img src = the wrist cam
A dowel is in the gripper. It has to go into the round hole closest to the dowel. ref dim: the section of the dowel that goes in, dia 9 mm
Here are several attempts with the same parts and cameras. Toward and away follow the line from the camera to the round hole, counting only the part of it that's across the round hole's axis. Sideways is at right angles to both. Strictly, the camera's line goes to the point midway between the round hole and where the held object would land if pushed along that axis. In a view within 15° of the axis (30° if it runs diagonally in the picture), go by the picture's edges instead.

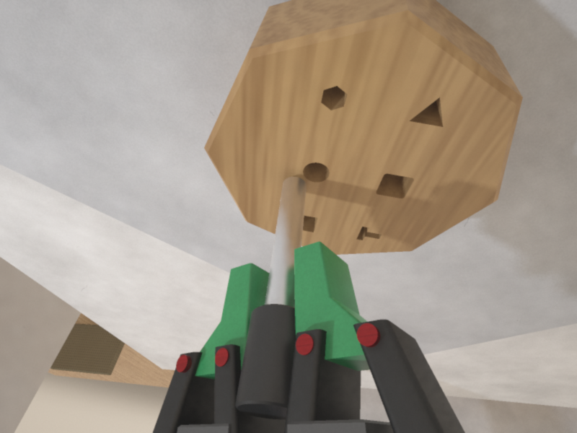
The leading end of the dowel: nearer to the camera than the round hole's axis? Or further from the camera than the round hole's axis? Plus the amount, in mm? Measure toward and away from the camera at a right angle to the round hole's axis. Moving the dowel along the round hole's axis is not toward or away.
Further, 6.1 mm
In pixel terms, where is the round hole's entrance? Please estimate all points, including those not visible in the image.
(316, 172)
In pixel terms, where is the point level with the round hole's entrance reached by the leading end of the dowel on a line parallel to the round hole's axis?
(295, 181)

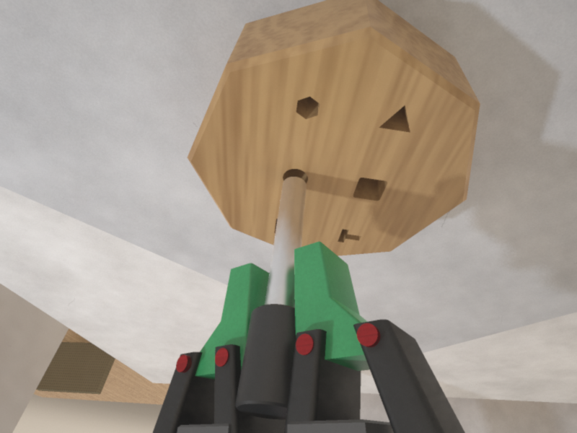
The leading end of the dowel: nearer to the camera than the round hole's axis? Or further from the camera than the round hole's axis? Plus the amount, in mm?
0.0 mm
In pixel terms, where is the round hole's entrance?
(295, 178)
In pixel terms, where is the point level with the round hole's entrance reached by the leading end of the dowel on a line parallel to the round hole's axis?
(295, 178)

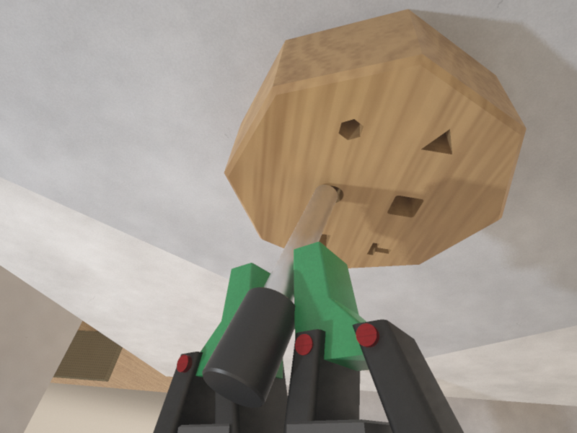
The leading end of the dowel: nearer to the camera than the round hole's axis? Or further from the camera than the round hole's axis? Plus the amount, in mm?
Nearer, 2.1 mm
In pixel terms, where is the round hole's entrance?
(330, 194)
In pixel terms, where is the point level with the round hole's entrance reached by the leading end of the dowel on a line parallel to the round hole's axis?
(327, 190)

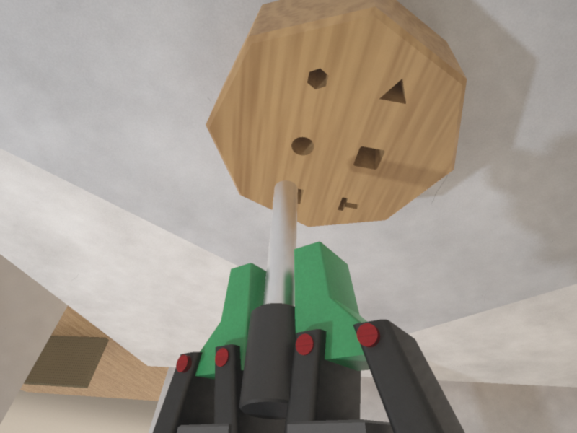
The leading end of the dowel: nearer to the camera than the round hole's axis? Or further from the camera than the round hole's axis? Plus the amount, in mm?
Further, 1.7 mm
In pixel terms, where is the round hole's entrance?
(302, 146)
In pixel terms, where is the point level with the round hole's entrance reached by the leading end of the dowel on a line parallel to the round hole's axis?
(291, 148)

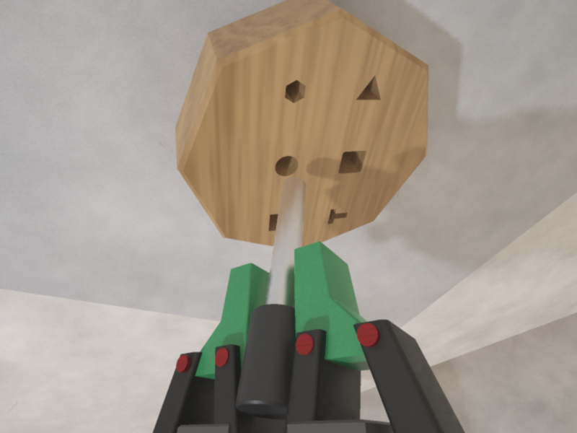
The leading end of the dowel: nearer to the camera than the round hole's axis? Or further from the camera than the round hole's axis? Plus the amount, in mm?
Nearer, 0.1 mm
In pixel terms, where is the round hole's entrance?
(286, 166)
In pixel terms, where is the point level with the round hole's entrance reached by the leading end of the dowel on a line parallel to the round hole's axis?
(286, 166)
